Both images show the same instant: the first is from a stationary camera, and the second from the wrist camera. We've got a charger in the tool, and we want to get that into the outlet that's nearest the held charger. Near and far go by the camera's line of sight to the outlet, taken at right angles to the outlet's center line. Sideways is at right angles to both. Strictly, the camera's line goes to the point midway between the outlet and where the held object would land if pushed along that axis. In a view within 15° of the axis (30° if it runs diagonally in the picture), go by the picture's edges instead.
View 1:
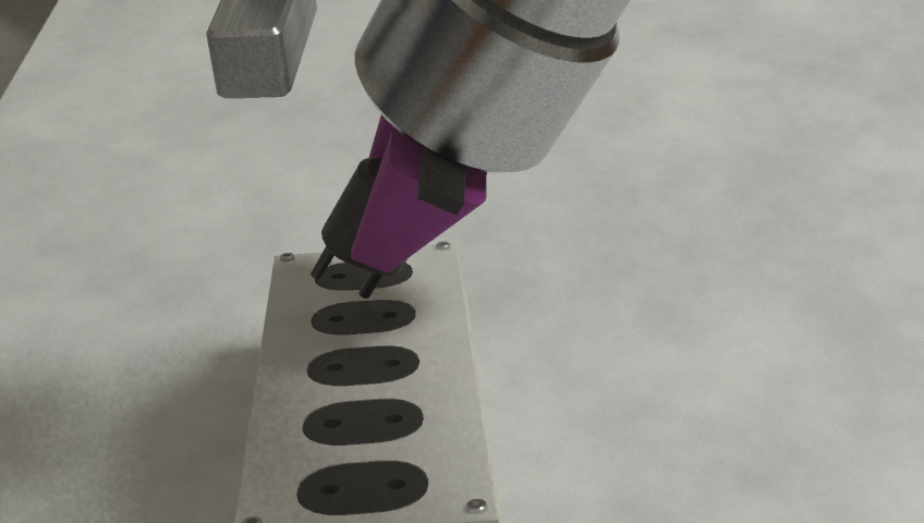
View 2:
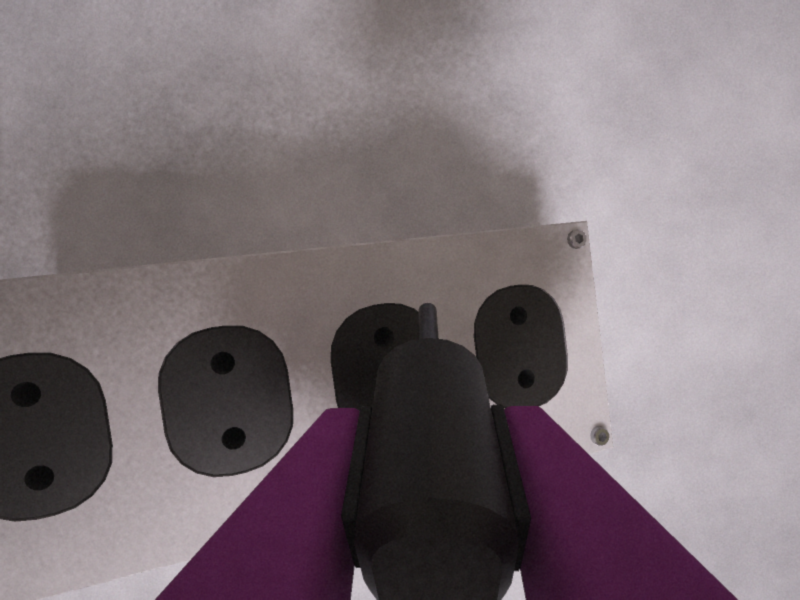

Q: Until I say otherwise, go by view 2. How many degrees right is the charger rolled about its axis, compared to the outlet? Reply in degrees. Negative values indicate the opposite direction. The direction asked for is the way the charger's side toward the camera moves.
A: 1
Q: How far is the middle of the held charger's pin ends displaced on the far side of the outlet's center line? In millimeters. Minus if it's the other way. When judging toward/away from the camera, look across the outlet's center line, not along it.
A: 2.5
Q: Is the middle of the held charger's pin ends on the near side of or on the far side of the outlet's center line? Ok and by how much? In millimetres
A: Far side, 2.5 mm
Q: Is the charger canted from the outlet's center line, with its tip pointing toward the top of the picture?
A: Yes
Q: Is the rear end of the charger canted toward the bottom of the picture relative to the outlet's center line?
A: Yes
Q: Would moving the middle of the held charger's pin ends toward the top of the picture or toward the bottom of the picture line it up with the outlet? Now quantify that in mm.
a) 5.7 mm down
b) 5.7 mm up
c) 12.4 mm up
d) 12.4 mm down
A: d
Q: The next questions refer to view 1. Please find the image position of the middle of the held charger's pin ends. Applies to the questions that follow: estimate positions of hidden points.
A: (339, 285)
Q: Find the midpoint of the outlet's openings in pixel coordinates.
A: (363, 316)
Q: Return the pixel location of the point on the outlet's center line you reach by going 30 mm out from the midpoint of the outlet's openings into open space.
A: (356, 238)
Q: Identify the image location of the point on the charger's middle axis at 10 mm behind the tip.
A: (351, 266)
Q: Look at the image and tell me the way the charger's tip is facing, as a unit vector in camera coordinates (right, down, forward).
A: [-0.45, 0.69, 0.57]
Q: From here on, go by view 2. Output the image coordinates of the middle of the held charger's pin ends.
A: (428, 340)
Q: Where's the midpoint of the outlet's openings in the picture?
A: (388, 371)
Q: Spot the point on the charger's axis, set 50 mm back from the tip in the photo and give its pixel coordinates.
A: (435, 559)
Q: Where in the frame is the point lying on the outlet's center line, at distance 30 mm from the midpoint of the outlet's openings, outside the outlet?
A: (418, 400)
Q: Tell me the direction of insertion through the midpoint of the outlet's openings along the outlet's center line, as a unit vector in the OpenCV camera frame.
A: [-0.22, 0.00, 0.97]
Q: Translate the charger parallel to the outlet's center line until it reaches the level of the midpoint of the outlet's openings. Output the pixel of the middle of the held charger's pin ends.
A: (419, 337)
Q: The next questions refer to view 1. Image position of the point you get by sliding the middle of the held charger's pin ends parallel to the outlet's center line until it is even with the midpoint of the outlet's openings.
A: (341, 307)
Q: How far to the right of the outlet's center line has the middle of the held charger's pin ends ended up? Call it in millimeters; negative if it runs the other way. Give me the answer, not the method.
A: -7.5
